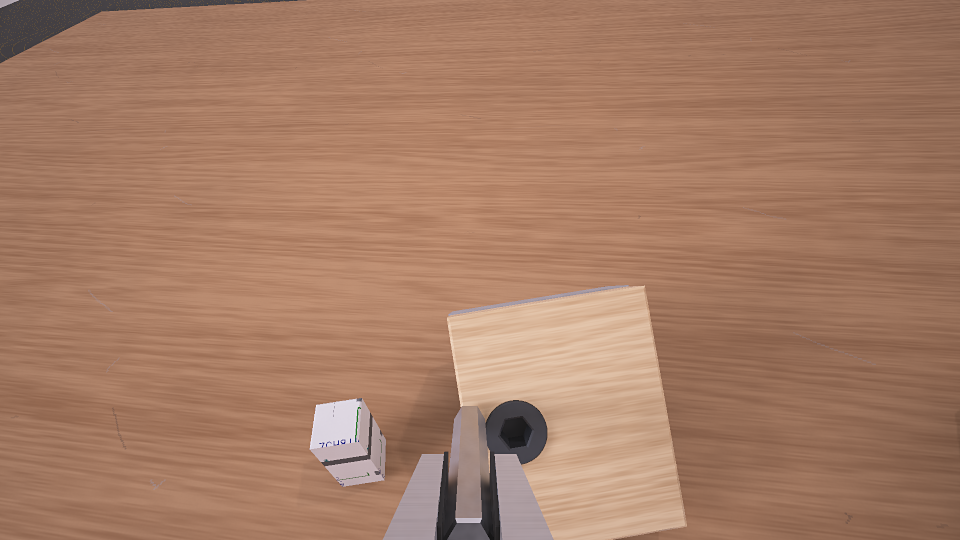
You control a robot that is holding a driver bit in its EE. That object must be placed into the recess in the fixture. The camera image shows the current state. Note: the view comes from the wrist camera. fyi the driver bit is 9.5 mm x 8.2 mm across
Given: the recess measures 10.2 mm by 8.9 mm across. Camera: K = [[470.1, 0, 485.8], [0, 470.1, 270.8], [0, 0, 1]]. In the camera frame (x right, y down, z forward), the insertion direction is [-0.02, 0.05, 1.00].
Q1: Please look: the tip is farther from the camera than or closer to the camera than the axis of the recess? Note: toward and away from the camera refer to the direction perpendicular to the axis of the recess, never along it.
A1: Closer

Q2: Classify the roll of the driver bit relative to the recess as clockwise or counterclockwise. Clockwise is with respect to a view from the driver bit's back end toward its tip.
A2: Clockwise

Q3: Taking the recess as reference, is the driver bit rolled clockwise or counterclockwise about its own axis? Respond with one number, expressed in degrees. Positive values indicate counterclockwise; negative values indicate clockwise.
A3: -10

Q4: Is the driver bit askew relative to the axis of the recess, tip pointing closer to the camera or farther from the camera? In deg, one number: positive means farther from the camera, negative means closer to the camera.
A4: -5

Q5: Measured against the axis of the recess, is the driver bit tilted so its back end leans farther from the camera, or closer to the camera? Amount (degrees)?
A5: Farther, 5°
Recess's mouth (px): (516, 433)
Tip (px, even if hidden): (469, 418)
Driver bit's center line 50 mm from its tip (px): (468, 504)
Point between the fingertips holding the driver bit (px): (468, 486)
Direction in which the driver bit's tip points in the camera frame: [-0.03, -0.04, 1.00]
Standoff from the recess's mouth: 0.5 mm
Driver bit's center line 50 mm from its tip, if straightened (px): (465, 483)
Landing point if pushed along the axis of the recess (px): (469, 418)
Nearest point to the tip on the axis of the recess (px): (516, 433)
